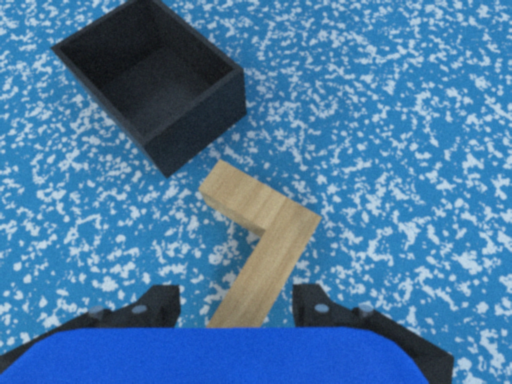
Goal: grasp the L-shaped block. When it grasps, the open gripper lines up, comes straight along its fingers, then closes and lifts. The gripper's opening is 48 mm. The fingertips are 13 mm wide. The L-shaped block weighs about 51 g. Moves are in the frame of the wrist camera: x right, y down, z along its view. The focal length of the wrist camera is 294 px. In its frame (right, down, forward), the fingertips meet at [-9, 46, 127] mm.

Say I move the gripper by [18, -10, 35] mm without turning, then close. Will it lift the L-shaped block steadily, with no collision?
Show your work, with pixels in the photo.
Open fingertips: [229, 257] and [317, 257]
Their height above the table: 21 mm
Way in: clear.
The fingers overlap it by 13 mm from their tips.
Width at the pads: 36 mm
Once gripped, the pads press on it head-on.
Weight: about 51 g
Center of mass: [255, 251]
The pads can hold that.
Answer: Yes.

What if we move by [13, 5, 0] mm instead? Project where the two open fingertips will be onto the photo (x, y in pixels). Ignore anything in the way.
[209, 310] and [321, 310]

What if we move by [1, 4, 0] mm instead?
[182, 308] and [293, 307]

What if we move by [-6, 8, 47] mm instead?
[190, 283] and [271, 282]
